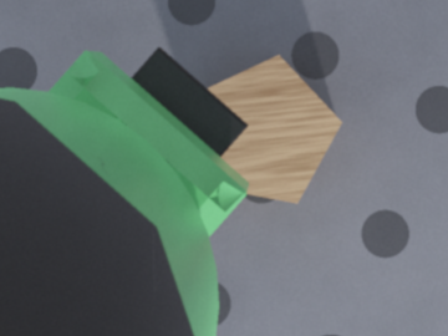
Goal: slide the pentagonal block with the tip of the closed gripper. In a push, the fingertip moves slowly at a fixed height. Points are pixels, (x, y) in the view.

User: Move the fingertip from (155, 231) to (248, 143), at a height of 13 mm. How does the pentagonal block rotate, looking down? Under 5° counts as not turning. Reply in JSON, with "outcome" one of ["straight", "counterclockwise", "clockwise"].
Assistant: {"outcome": "straight"}
